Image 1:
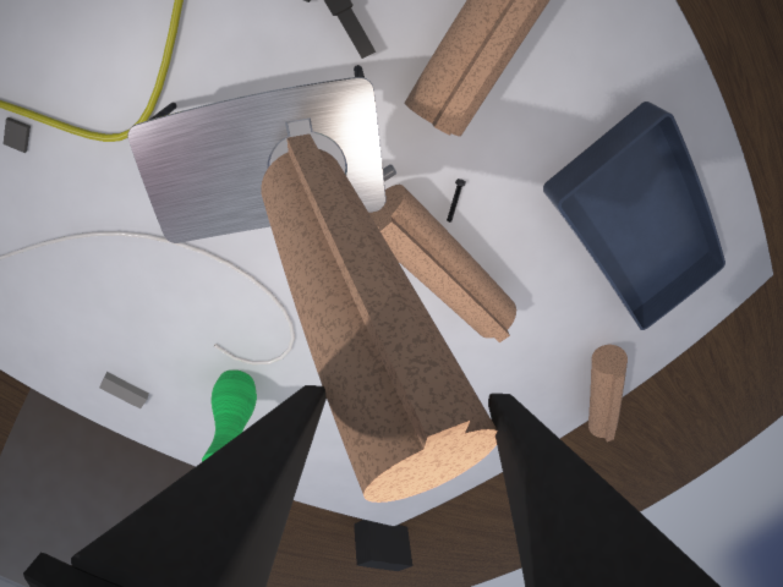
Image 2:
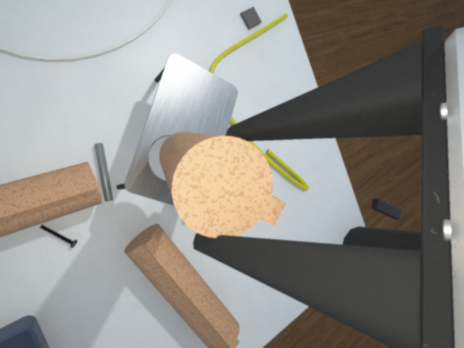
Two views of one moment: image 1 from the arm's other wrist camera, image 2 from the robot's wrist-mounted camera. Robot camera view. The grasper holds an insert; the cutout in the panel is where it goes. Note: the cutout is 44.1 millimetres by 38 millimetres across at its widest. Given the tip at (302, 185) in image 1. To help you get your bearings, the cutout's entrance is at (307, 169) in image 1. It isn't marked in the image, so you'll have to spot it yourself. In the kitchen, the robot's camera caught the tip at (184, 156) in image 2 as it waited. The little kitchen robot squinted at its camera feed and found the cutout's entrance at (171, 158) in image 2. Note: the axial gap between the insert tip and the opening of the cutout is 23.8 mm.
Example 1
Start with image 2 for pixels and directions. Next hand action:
Swing the insert's back end 6 deg toward the top of the picture and 17 deg further from the camera, pivoting on its tip. Roll it 6 deg anticlockwise, as seen from its back end. Shift the insert 1 mm toward the top of the picture and 2 mm nearer to the camera. Then push it straight in.
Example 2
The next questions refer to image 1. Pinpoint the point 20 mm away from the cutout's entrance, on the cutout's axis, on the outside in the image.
(304, 185)
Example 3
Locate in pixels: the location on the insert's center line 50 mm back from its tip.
(333, 255)
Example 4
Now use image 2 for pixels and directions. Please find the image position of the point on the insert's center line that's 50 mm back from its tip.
(192, 163)
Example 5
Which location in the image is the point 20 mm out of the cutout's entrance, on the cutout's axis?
(180, 155)
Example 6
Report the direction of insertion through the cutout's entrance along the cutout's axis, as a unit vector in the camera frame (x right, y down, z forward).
[-0.50, 0.07, 0.86]
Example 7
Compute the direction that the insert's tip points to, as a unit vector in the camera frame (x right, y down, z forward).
[-0.27, -0.13, 0.95]
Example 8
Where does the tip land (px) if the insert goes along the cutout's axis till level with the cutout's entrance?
(174, 159)
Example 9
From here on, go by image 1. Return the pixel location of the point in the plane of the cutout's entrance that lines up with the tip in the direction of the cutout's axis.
(306, 165)
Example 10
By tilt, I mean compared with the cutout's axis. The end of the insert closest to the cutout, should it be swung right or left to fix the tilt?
It should be swung right.
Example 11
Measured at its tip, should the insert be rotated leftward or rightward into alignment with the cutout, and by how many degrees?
Rightward, 18°
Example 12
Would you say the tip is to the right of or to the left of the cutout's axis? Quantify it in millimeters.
left, 1 mm
